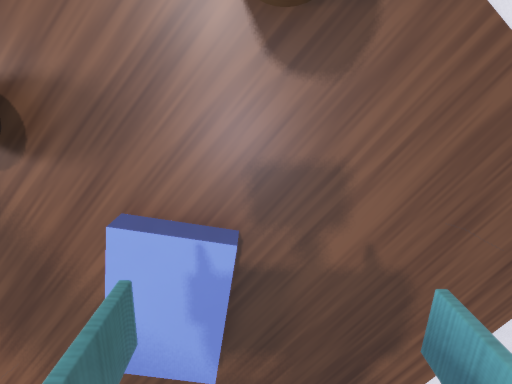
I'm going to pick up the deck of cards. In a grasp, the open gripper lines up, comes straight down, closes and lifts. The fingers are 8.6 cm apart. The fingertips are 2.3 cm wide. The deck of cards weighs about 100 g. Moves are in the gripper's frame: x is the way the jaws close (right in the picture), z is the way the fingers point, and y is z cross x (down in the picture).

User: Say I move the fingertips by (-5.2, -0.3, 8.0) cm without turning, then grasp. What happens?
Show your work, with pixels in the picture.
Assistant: Open fingertips: (92, 205) and (252, 210)
Their height above the table: 0.9 cm
Way in: clear.
The fingers overlap it by 1.0 cm from their tips.
They only catch its edge, so the first finger pushes it aside.
Answer: A finger catches its edge, and pushes it aside.

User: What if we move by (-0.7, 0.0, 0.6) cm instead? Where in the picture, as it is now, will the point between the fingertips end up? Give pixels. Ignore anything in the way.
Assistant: (259, 303)

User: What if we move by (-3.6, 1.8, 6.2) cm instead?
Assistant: (197, 259)

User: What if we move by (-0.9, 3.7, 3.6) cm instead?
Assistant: (250, 329)

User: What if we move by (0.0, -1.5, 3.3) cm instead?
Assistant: (277, 225)
